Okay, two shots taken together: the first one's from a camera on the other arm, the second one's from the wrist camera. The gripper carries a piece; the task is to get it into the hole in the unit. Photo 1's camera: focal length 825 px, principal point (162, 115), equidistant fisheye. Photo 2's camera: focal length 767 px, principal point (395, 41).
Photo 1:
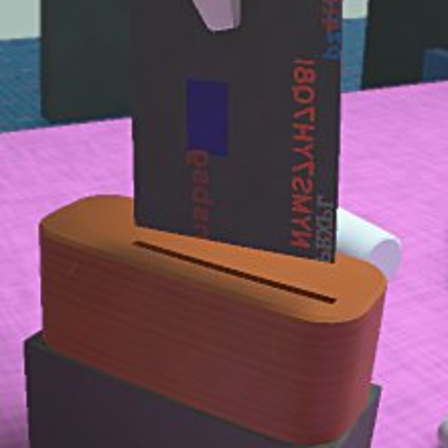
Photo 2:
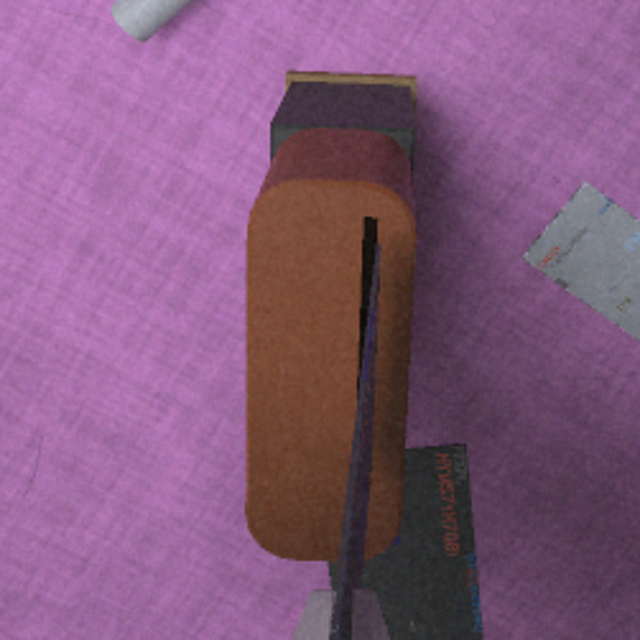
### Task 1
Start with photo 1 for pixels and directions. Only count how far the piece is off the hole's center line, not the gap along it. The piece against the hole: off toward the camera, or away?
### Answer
toward the camera
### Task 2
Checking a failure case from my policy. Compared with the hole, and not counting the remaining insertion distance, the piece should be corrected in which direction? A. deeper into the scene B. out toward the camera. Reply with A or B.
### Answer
A
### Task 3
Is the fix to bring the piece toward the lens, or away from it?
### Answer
Away from the lens, 2.0 mm.
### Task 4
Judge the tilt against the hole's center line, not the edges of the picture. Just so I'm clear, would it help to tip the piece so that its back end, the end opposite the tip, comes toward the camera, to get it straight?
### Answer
Yes
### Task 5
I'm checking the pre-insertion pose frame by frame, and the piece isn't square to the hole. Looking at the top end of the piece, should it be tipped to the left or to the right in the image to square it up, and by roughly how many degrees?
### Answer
To the right, about 3°
